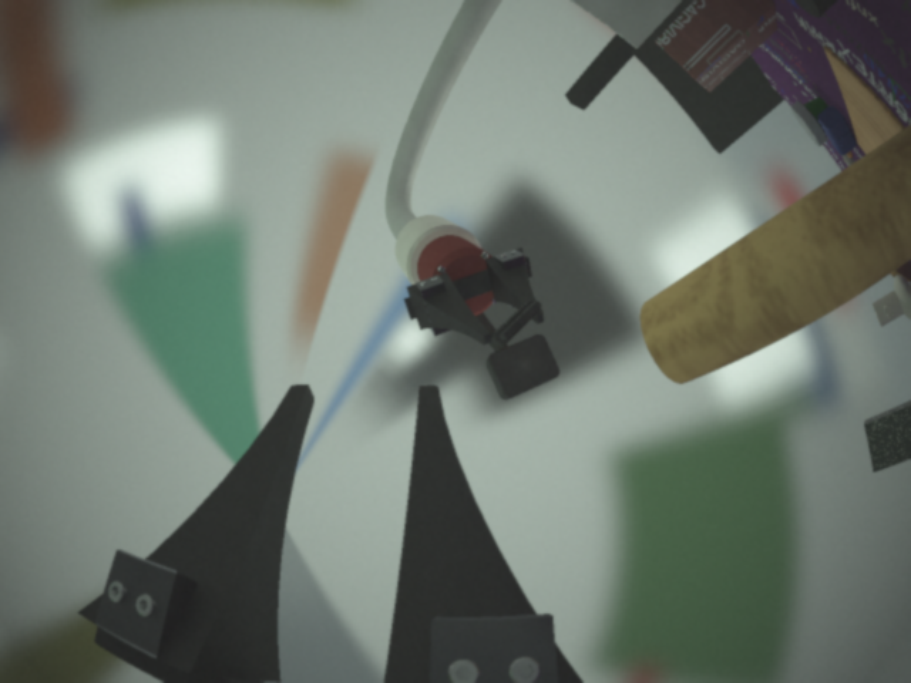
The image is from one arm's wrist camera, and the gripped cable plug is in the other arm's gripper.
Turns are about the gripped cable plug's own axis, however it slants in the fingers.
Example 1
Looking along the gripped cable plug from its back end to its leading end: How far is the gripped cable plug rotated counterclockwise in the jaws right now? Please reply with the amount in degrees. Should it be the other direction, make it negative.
-22
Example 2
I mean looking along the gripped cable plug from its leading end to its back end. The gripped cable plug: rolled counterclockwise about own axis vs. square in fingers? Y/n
yes
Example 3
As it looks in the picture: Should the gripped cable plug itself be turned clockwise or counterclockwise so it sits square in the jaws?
clockwise
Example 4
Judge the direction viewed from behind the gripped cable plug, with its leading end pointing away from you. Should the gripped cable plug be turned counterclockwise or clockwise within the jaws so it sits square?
counterclockwise
